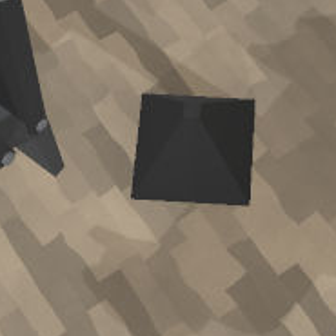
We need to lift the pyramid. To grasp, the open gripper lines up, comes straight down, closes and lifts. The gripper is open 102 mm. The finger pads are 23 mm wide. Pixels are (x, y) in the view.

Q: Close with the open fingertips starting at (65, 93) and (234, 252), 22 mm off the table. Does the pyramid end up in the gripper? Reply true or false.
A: false
